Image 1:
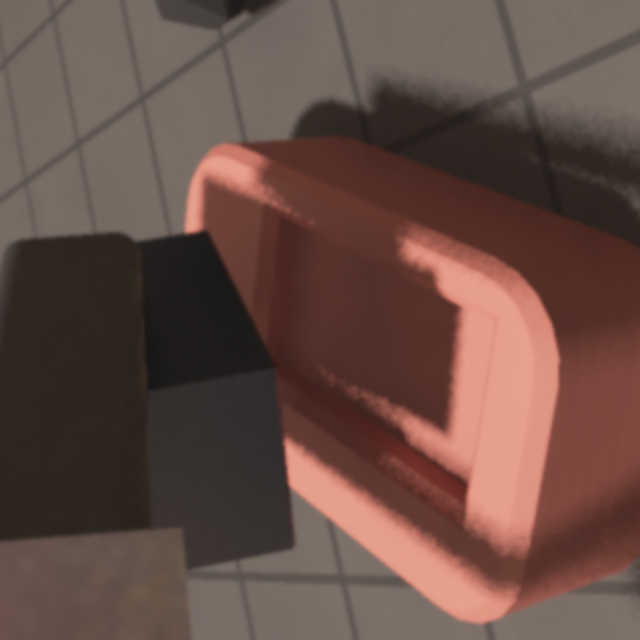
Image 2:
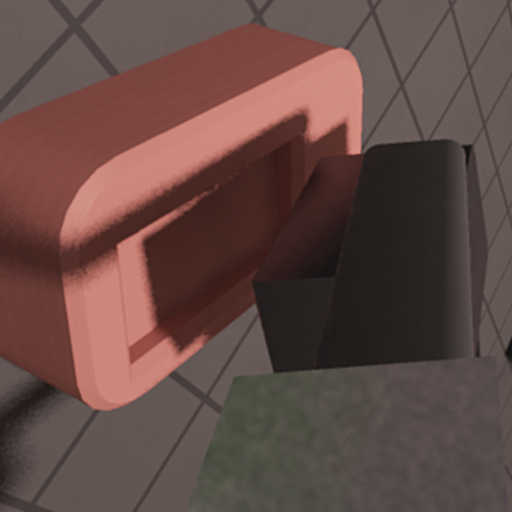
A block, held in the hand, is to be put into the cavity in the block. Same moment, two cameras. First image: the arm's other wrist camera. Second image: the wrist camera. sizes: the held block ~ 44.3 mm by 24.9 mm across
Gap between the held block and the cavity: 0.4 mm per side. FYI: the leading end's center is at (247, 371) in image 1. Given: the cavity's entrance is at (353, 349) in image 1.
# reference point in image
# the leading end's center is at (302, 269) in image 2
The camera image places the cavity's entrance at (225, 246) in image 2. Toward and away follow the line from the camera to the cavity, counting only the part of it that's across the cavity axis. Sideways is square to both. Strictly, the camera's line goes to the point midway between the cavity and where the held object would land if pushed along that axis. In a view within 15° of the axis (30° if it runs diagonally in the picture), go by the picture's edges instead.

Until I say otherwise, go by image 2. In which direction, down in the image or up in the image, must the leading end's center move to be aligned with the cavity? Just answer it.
down
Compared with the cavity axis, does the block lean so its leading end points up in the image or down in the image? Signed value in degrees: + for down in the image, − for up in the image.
25
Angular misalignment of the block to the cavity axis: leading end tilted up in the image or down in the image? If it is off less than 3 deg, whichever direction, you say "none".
down
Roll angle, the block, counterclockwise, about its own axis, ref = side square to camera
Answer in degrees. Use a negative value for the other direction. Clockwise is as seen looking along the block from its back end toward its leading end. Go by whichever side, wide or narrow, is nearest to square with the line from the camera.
32
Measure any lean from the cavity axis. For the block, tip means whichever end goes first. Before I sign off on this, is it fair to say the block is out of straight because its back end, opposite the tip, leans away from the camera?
Yes
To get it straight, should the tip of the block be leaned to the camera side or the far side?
Lean it 8° to the far side.
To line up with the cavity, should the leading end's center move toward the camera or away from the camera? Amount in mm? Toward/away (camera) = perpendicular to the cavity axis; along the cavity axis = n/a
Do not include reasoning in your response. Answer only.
toward, 0.2 mm
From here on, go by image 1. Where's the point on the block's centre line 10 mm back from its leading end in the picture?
(175, 384)
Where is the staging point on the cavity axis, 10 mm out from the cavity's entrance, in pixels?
(297, 360)
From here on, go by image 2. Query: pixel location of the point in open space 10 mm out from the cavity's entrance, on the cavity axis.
(266, 264)
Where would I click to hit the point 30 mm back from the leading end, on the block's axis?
(462, 259)
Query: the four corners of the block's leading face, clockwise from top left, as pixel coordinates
(319, 159), (340, 259), (281, 404), (250, 283)
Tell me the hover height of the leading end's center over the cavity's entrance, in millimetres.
17.4 mm
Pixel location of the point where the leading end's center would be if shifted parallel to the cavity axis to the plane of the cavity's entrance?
(229, 239)
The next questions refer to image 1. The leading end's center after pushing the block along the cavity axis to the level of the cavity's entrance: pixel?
(347, 352)
